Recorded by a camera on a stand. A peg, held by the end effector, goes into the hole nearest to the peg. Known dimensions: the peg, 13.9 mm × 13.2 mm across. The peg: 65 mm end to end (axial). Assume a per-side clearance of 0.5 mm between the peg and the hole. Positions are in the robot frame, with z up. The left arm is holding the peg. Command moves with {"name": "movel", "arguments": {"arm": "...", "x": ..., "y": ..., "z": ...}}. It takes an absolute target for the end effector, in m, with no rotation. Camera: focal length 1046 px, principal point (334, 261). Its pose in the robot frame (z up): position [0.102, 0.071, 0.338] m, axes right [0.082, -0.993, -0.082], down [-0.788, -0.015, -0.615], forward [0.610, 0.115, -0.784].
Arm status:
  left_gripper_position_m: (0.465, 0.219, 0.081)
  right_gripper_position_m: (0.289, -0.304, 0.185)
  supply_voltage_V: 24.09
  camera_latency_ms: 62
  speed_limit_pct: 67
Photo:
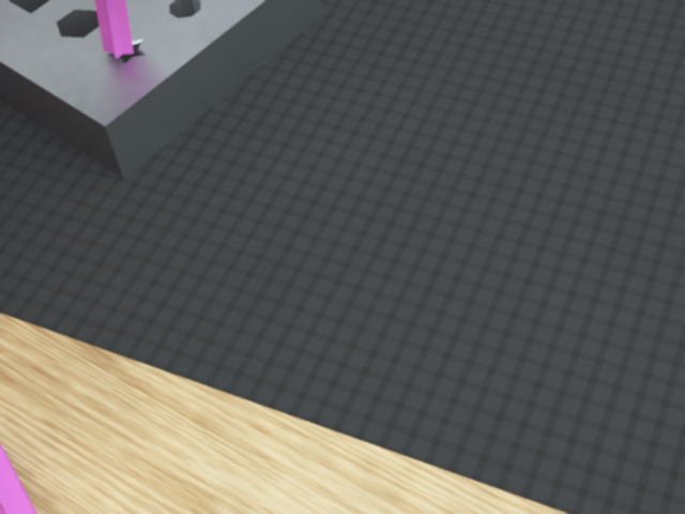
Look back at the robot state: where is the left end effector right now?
(0.465, 0.219, 0.081)

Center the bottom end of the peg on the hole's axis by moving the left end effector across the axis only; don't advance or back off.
{"name": "movel", "arguments": {"arm": "left", "x": 0.466, "y": 0.216, "z": 0.081}}

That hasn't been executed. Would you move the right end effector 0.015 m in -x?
{"name": "movel", "arguments": {"arm": "right", "x": 0.274, "y": -0.304, "z": 0.185}}
